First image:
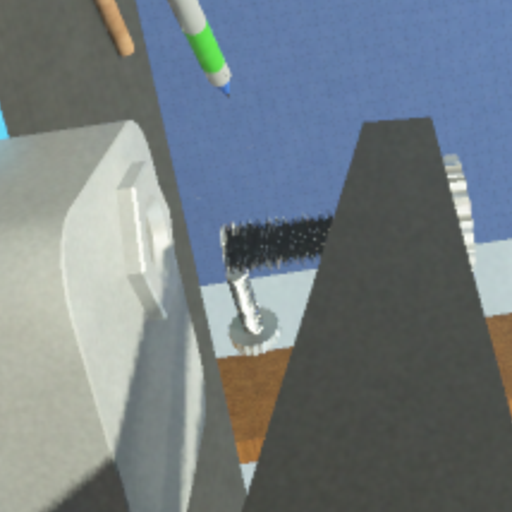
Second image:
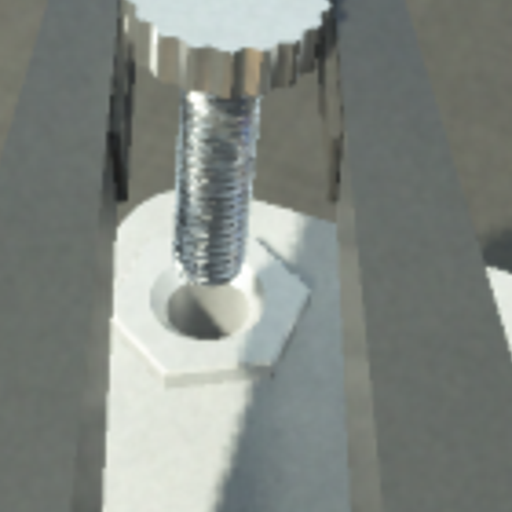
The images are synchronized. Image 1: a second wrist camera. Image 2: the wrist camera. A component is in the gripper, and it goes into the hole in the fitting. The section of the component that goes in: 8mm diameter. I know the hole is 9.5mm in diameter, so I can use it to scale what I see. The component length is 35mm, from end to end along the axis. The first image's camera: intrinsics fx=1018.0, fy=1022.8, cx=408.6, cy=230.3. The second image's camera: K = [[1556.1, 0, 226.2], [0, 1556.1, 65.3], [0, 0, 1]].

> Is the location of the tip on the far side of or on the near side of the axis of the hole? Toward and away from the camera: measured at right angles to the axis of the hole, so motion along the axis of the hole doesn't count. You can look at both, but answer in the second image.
Near side
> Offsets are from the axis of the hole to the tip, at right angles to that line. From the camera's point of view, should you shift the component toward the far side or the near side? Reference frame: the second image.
The far side
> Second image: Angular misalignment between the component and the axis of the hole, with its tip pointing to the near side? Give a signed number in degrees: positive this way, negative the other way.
2
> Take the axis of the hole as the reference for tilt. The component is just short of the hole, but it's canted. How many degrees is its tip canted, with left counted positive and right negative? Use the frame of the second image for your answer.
+3°
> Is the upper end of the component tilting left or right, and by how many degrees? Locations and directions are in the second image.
Right, 3 degrees
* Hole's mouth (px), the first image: (158, 238)
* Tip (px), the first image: (224, 249)
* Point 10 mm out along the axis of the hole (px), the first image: (225, 228)
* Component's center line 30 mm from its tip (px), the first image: (428, 222)
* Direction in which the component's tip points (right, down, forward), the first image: [-0.99, 0.13, -0.08]
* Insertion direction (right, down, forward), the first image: [-0.99, 0.15, -0.02]
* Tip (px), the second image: (208, 262)
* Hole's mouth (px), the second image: (207, 297)
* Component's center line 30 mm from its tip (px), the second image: (225, 35)
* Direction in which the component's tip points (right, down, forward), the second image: [-0.06, 0.80, 0.60]
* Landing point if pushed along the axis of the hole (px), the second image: (209, 325)
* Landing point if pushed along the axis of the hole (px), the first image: (156, 260)
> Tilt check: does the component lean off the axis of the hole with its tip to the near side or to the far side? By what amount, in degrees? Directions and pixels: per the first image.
Near side, 4°
